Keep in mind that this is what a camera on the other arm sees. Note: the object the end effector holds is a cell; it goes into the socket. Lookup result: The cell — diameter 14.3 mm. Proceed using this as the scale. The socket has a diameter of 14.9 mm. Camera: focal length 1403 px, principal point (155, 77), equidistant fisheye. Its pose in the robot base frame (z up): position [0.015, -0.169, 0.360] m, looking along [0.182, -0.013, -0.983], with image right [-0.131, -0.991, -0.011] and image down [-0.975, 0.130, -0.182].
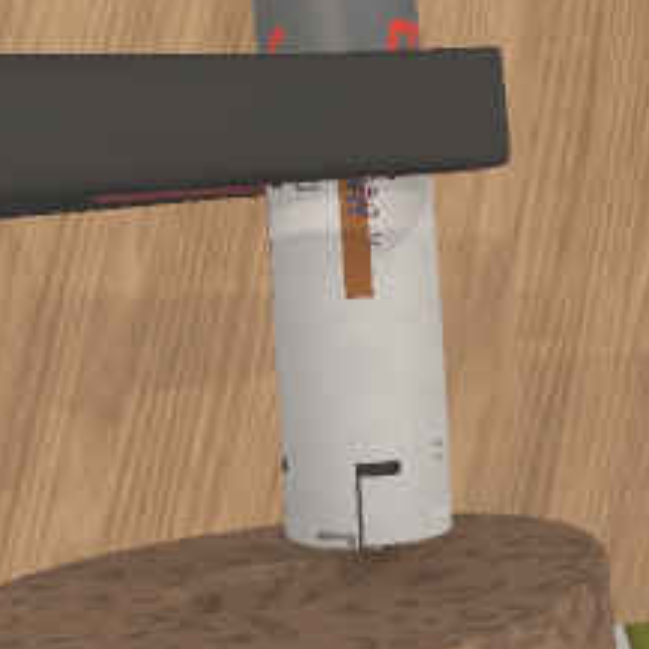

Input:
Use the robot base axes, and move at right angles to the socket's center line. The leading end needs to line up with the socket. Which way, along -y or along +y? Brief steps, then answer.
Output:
Move right ≈ -9.6 mm, along [0.00, -1.00, 0.08]
Move farther from the camera ≈ -2.0 mm, along [0.04, -0.08, -1.00]
y: -9.6 × -1.0 + -2.0 × -0.08 = 9.8 mm
Final answer: +y
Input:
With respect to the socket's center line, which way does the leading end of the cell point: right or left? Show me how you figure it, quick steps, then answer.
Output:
Leading end at (369, 533)
30 mm back along its center line: (348, 187)
If it were straight, that would be at (324, 190)
The difference has a component of 24.8 px right
At about 11.65 px/mm, that's 24.8 / 11.65 = 2.1 mm
Its rear end leans asin(2.1 / 30) = 4° that way, so its leading end points left
Final answer: left
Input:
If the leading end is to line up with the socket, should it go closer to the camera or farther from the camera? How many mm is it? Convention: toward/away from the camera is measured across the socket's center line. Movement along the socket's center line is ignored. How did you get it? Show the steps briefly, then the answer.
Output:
Leading end at (369, 533), socket at (262, 585)
Gap along the axis ≈ 2.9 mm
Pushed straight in, it lands at (373, 565)
Its miss has a component of 5.3 px farther from the camera
Scale that way ≈ 2.59 px/mm
Offset = 5.3 / 2.59 = 2.0 mm
Final answer: closer, 2.0 mm
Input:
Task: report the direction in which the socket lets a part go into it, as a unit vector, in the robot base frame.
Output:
[-1.00, 0.00, -0.04]
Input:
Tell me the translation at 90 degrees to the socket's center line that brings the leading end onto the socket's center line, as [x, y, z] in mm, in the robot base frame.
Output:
[-0.1, 9.8, 1.3]
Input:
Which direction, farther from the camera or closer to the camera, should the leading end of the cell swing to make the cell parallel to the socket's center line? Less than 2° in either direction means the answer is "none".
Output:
none
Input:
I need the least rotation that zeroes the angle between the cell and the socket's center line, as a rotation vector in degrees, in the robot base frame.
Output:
[0, 1, 4]
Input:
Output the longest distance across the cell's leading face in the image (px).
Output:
165 px
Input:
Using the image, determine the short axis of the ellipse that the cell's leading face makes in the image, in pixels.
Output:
33 px
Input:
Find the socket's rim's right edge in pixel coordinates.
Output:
(349, 573)
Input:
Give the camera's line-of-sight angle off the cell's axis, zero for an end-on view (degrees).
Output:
78°
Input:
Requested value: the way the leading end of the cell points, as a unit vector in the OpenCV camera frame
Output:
[0.06, 0.99, -0.13]
